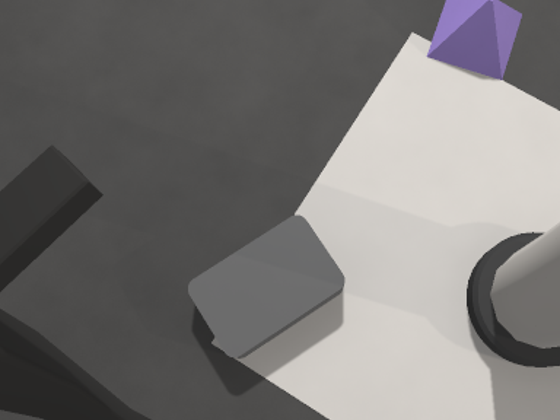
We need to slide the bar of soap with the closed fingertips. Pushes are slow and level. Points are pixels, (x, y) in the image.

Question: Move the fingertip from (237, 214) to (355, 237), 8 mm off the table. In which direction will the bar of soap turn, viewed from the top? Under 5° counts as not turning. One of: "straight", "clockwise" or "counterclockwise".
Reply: clockwise
